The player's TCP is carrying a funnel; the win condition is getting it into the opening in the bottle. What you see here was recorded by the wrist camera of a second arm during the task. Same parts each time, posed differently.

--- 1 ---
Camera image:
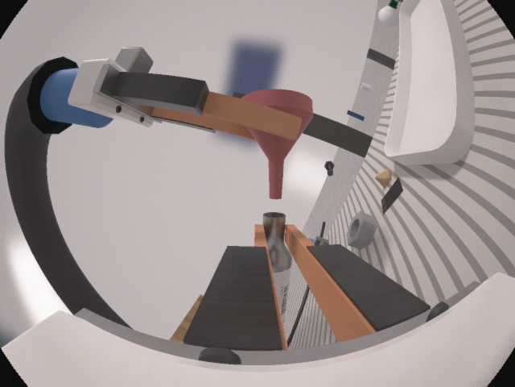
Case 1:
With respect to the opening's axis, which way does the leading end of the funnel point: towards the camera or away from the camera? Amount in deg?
0.2 deg away
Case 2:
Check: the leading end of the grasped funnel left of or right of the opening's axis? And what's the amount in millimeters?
0 mm
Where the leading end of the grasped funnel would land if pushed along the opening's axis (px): [274, 215]
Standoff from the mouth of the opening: 12 mm

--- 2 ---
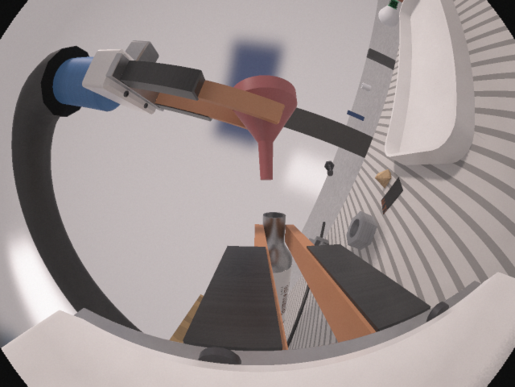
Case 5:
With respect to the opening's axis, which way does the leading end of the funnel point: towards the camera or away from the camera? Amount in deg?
11.9 deg towards
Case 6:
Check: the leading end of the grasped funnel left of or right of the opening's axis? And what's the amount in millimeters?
6 mm left
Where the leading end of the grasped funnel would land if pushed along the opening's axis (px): [265, 215]
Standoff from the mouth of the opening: 24 mm

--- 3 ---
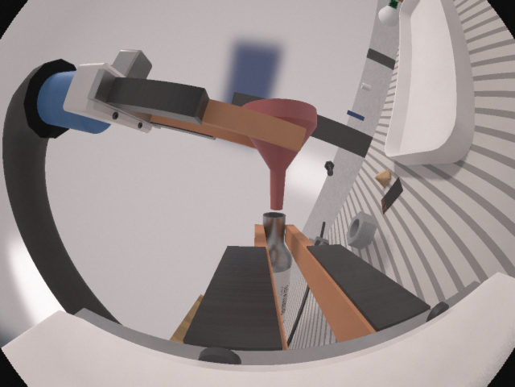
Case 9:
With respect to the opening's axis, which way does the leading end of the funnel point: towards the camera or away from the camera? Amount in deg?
1.3 deg away
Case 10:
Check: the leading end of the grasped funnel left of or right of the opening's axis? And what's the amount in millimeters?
1 mm right
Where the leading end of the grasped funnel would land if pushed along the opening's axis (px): [276, 216]
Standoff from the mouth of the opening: 5 mm

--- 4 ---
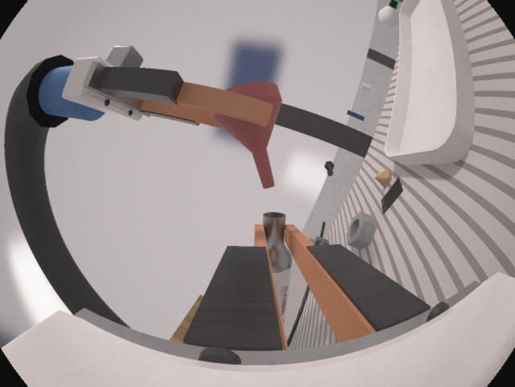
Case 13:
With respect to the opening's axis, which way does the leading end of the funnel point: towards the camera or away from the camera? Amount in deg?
3.3 deg away
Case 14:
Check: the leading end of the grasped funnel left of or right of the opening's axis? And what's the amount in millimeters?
4 mm left
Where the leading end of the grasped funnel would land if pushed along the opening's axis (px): [268, 213]
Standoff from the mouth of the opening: 19 mm

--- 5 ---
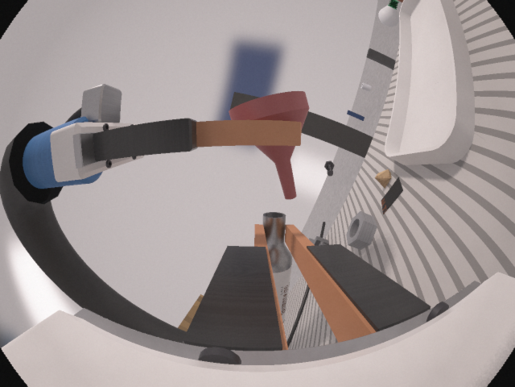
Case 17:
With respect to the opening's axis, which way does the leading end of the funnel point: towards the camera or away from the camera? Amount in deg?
13.1 deg away
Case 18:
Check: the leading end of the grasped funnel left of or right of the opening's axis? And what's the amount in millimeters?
11 mm right
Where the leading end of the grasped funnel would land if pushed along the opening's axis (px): [289, 214]
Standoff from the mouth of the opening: 12 mm

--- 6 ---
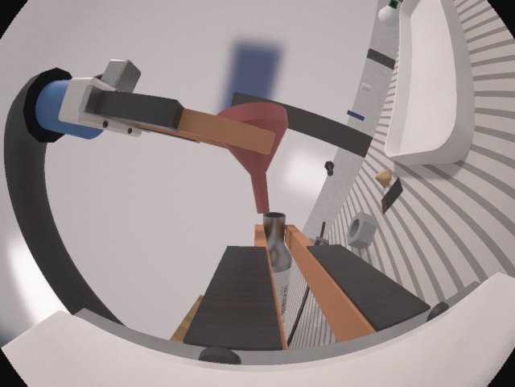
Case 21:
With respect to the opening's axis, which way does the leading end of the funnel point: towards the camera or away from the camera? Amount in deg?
3.4 deg towards
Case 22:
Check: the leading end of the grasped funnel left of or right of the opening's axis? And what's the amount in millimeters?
7 mm left
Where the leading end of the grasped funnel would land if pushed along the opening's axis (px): [263, 216]
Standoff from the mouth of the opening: 3 mm

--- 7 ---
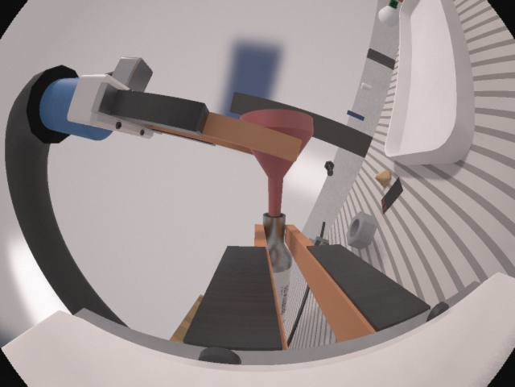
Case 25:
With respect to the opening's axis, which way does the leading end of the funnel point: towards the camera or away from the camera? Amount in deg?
0.0 deg
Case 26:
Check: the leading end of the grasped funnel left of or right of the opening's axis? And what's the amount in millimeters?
0 mm
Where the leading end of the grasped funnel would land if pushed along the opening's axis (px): [274, 214]
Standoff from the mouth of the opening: 0 mm
